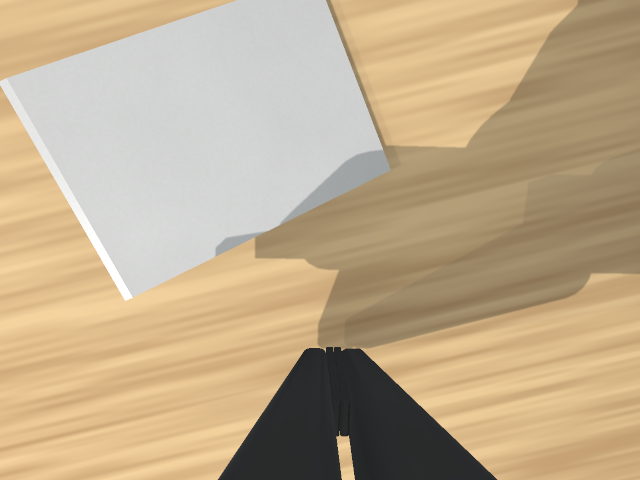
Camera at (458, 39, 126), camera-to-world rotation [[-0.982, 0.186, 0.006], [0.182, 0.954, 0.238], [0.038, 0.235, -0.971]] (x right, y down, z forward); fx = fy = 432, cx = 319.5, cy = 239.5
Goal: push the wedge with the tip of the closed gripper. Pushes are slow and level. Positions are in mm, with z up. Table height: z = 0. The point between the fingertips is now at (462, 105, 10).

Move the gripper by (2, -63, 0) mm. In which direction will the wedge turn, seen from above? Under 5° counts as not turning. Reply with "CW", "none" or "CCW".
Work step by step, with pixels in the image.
The push goes from (332, 361) to (282, 151).
In the image, it goes mostly up.
The center of mass is at (192, 147).
The push's line passes right of the center of mass.
Pushing up, right of the center of mass, turns it counterclockwise.
Answer: CCW
